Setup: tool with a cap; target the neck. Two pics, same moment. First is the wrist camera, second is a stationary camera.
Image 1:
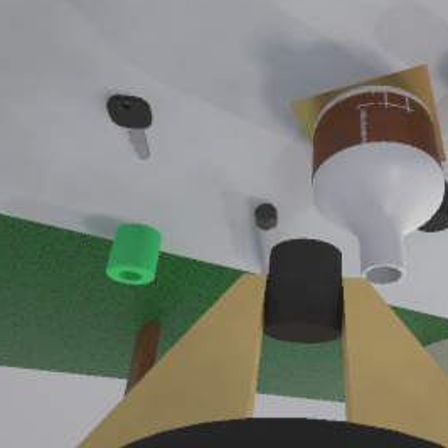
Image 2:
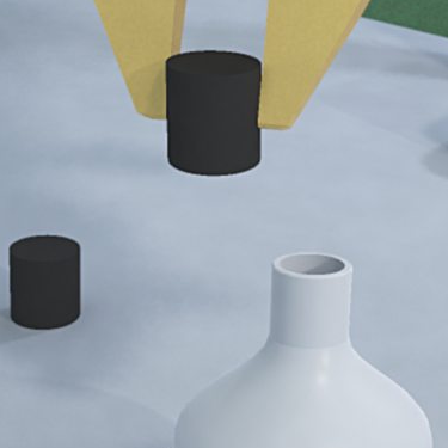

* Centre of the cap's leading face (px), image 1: (306, 254)
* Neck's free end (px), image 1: (383, 275)
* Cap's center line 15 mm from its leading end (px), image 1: (303, 303)
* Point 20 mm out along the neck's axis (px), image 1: (386, 327)
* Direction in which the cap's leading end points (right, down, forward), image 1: [0.04, -0.86, 0.51]
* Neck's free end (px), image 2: (312, 264)
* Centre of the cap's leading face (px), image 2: (214, 160)
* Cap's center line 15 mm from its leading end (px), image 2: (214, 98)
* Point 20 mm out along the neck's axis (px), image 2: (316, 170)
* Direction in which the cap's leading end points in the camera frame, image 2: [-0.07, 0.93, 0.37]
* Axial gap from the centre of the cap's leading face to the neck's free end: 12.2 mm
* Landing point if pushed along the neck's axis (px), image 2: (213, 210)
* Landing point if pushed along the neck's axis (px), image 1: (307, 220)
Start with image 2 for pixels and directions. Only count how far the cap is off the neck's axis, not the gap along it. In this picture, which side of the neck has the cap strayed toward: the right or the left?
It has strayed toward the left.
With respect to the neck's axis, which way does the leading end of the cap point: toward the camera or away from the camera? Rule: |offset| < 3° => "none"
Away
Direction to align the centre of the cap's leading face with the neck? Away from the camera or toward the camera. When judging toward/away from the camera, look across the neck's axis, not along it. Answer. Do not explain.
Toward
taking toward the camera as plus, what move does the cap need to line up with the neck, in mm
+38.1 mm
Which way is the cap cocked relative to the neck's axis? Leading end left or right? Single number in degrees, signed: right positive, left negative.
1
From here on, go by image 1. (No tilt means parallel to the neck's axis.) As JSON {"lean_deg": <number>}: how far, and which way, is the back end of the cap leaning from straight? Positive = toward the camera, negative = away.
{"lean_deg": -7}
